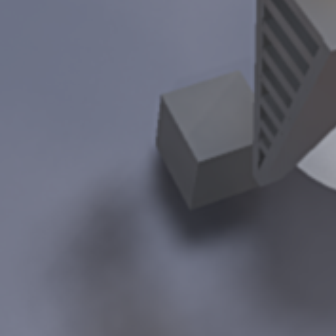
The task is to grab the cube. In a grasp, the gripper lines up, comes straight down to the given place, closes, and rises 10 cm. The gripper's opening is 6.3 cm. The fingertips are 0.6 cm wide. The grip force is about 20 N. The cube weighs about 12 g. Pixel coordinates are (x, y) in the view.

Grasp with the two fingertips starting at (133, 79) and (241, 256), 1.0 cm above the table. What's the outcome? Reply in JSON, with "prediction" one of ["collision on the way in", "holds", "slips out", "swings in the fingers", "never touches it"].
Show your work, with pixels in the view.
Way in: clear.
The fingers overlap it by 1.4 cm from their tips.
Width at the pads: 2.3 cm
Once gripped, the pads press on it head-on.
Weight: about 12 g
Center of mass: (214, 140), 1.1 cm horizontally from the middle of where it's gripped
The pads can hold that.
Answer: {"prediction": "holds"}
